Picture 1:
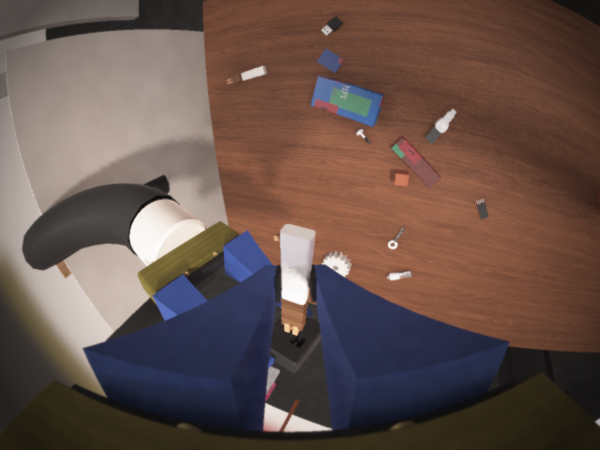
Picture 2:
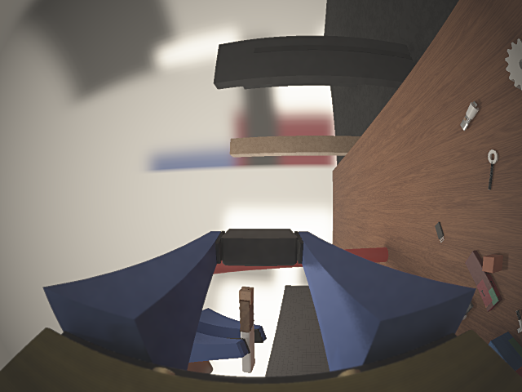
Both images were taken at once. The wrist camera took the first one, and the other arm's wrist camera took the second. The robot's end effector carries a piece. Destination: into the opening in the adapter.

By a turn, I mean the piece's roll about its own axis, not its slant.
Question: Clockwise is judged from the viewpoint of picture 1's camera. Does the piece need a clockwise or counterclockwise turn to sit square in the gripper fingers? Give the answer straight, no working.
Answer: counterclockwise
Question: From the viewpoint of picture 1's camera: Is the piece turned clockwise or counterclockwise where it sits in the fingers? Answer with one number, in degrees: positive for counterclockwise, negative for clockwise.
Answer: -22.4
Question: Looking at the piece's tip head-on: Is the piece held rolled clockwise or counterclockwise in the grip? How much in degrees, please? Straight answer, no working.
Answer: counterclockwise, 22.4 deg
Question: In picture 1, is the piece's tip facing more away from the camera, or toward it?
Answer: away
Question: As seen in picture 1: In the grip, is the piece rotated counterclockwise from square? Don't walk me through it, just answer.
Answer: no
